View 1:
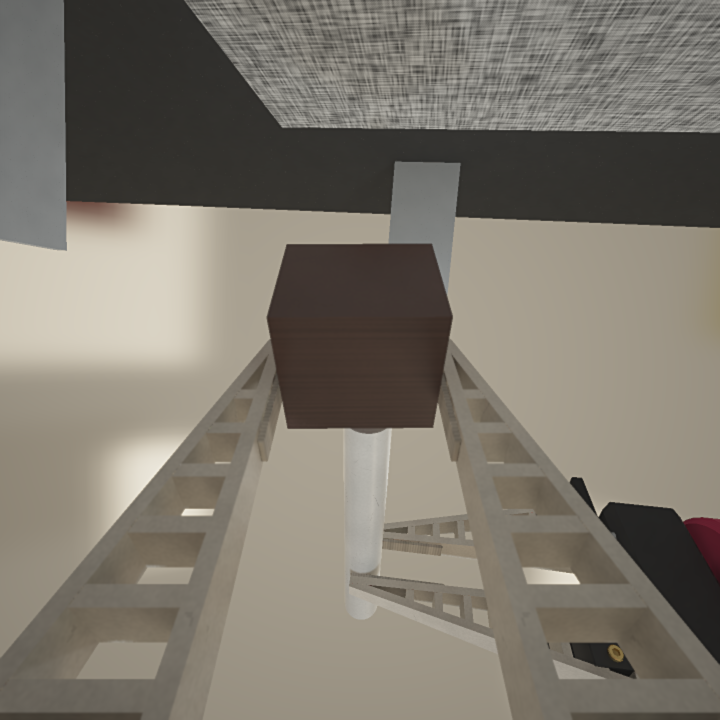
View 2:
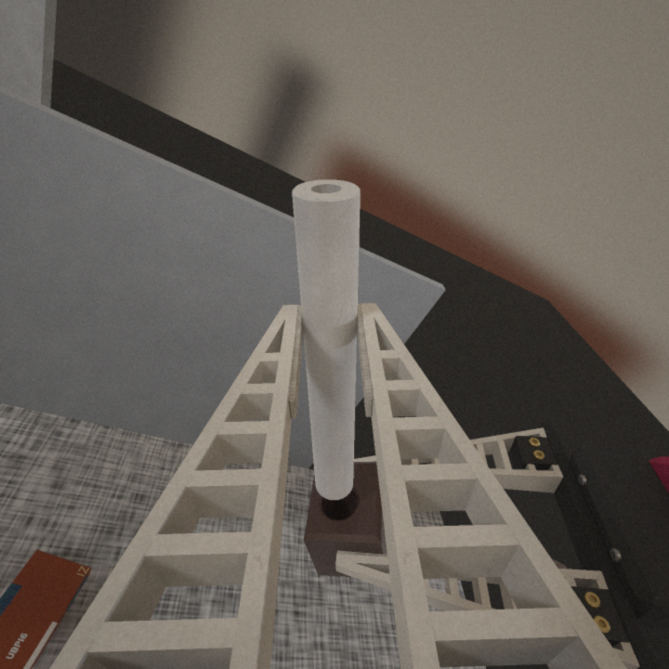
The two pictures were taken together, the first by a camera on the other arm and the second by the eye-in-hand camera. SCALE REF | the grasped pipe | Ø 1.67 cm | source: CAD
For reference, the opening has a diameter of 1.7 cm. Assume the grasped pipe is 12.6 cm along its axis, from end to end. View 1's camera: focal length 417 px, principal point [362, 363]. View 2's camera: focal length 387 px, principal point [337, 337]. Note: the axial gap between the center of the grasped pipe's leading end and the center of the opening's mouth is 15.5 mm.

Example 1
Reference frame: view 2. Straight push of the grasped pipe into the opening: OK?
No. Swing the grasped pipe's rear end 7 degrees left, pivoting on its tip. Then push it straight in.
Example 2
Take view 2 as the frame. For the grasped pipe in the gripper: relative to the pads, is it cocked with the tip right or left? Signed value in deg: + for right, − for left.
0
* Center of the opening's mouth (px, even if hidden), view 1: [368, 383]
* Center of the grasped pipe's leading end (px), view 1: [368, 416]
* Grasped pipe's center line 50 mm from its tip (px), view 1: [364, 509]
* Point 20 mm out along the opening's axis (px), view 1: [367, 424]
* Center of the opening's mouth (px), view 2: [339, 501]
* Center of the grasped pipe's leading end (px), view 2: [334, 482]
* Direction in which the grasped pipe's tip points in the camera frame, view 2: [0.01, 0.80, 0.61]
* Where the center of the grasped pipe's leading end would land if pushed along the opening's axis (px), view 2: [339, 501]
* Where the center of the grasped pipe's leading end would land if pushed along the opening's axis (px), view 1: [368, 383]
